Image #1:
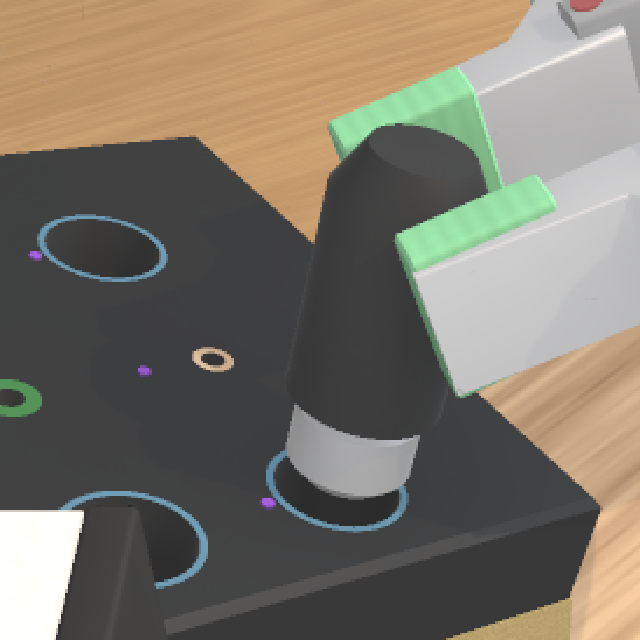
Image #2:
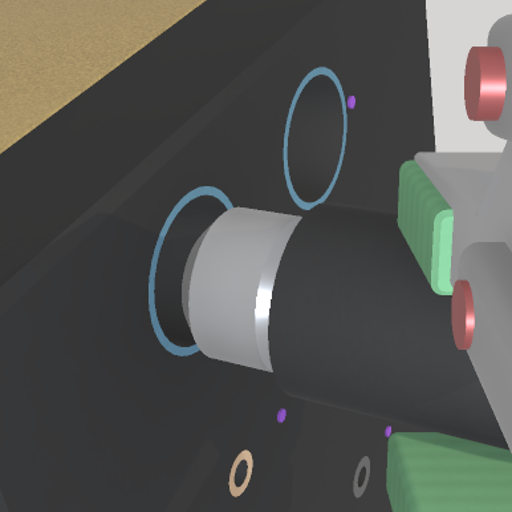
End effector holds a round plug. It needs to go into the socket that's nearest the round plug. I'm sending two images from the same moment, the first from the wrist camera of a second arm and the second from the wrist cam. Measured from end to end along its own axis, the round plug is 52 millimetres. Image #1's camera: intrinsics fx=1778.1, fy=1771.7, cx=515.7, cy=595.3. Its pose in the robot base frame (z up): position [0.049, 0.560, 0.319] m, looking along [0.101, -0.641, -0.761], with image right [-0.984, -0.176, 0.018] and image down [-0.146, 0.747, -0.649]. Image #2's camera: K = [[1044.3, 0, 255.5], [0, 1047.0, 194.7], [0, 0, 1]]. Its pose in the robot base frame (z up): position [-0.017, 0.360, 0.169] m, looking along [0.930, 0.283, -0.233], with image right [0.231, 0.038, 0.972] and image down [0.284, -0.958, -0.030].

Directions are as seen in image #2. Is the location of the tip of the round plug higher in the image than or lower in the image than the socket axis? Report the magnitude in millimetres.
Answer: lower, 1 mm
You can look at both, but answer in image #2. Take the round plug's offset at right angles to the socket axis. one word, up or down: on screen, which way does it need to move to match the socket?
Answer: up
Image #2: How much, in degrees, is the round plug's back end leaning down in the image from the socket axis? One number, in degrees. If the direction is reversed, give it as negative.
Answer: 0.0
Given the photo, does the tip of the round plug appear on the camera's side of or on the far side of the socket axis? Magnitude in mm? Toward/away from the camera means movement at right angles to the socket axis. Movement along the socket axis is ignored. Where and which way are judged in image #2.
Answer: camera's side, 1 mm
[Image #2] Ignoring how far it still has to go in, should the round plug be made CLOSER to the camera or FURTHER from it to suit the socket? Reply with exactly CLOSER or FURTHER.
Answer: FURTHER
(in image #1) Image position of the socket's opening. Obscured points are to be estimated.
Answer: [337, 486]
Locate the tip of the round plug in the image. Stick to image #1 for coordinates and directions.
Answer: [345, 472]
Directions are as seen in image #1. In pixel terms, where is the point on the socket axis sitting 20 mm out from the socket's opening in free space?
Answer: [365, 372]
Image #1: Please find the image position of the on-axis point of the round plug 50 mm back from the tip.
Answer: [421, 161]
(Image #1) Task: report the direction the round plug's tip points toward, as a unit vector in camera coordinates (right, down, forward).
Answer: [-0.25, 0.76, 0.60]
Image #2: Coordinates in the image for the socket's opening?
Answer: [197, 271]
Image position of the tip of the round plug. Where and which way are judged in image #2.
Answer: [210, 279]
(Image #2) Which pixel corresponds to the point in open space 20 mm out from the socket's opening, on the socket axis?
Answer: [347, 299]
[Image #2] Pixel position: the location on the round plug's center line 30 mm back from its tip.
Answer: [449, 325]
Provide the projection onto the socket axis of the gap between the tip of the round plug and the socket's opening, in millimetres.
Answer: 2 mm
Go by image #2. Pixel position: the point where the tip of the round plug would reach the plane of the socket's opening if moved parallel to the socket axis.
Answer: [194, 275]
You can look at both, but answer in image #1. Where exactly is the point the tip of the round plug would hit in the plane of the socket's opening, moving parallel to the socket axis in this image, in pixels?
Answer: [341, 485]
